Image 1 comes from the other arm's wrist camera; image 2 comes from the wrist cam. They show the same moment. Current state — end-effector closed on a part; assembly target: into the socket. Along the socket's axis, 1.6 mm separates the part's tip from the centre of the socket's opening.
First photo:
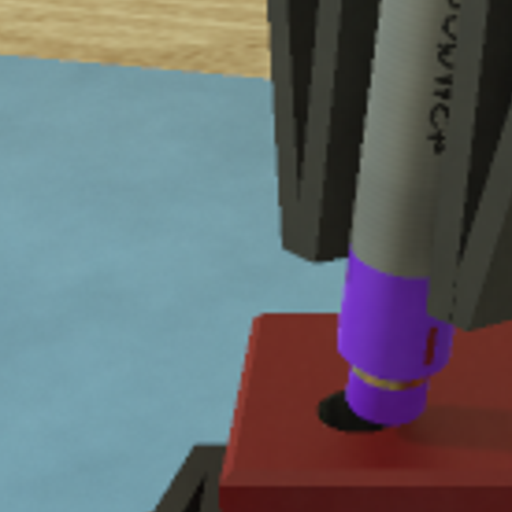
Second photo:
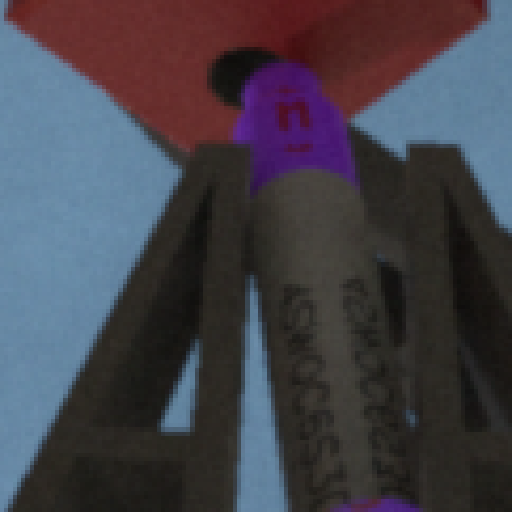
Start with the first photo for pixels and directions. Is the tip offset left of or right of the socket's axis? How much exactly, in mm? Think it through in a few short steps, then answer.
Tip at [385, 402], socket at [361, 409]
Gap along the axis ≈ 1.6 mm
Pushed straight in, it lands at [385, 421]
Its miss has a component of 24.6 px right
Scale that way ≈ 13.48 px/mm
Offset = 24.6 / 13.48 = 1.8 mm
Final answer: 1.8 mm right
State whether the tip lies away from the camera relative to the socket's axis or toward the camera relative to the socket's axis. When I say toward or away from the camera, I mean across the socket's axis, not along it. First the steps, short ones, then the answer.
The first photo: tip at [385, 402], socket at [361, 409]
The second photo: tip at [281, 91], socket at [249, 78]
Let g be the gap along the axis, d the offset away from the first photo's camera, and s the offset to the right in the first photo
s ≈ 1.8 mm
In the first photo it looks 0.5 mm out along the axis: 0.87 g + 0.5 d = 0.5
In the second photo it looks 0.8 mm out along the axis: 0.67 g - 0.48 d - 0.57 s = 0.8
Solving: g = 1.5 mm, d = -1.7 mm
Final answer: Toward
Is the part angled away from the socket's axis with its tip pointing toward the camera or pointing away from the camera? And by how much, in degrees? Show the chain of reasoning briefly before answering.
If it were straight, the part would be seen about 60° from end-on
It's seen about 56° from end-on
Its back end leans 60 - 56 = 4° toward the camera, so its tip points away from the camera
Final answer: 4 deg away
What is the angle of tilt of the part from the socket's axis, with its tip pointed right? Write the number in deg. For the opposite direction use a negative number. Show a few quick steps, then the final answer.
Tip at [385, 402]
30 mm back along its center line: [440, 27]
If it were straight, that would be at [383, 12]
The difference has a component of 55.7 px right
At about 14.83 px/mm, that's 55.7 / 14.83 = 3.8 mm
Its back end leans asin(3.8 / 30) = 7° that way, so its tip points left
Final answer: -7
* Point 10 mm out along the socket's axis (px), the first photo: [359, 288]
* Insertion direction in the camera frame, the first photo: [0.00, 0.96, 0.29]
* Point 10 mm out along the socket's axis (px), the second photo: [244, 174]
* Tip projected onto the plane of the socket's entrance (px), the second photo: [282, 77]
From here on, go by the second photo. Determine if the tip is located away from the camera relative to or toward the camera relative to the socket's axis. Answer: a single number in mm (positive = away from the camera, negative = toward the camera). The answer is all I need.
-0.3
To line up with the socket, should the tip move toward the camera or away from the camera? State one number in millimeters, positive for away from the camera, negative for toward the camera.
0.3
